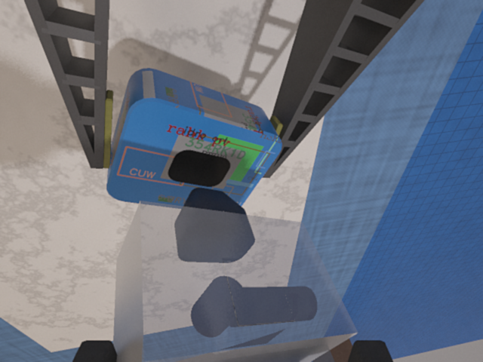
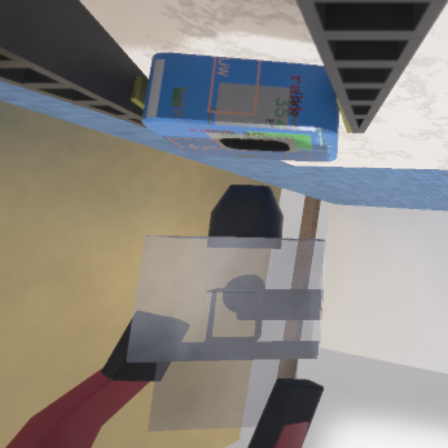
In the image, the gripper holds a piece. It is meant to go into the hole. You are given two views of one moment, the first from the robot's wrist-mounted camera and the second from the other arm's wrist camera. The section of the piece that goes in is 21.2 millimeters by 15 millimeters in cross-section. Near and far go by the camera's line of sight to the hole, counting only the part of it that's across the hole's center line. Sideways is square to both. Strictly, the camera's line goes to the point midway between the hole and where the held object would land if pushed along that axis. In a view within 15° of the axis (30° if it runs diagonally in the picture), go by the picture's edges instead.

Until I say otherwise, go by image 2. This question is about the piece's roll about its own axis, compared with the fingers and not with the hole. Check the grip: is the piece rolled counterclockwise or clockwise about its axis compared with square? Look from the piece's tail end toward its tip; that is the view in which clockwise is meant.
Clockwise
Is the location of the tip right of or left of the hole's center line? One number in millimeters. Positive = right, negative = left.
-0.2
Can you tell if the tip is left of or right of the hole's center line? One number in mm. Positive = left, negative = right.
0.2
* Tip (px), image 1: (206, 198)
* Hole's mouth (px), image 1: (199, 169)
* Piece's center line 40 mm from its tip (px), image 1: (234, 320)
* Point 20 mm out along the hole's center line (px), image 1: (209, 211)
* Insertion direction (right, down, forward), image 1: [-0.25, -0.69, 0.67]
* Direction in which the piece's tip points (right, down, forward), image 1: [-0.25, -0.69, 0.67]
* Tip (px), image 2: (251, 186)
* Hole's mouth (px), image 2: (255, 145)
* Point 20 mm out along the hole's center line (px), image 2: (250, 204)
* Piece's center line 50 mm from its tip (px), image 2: (235, 351)
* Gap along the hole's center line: 14.1 mm
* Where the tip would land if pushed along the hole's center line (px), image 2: (255, 145)
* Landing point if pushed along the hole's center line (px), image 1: (199, 169)
